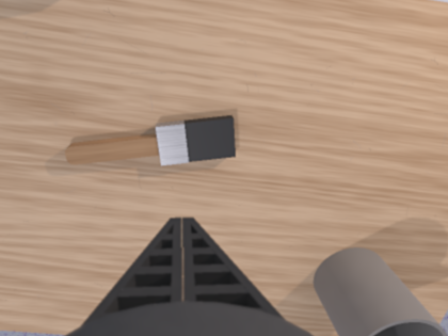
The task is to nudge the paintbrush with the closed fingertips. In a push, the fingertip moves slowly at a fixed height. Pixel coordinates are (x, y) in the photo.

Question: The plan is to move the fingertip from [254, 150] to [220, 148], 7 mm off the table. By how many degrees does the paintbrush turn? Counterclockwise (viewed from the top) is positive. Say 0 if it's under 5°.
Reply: 0
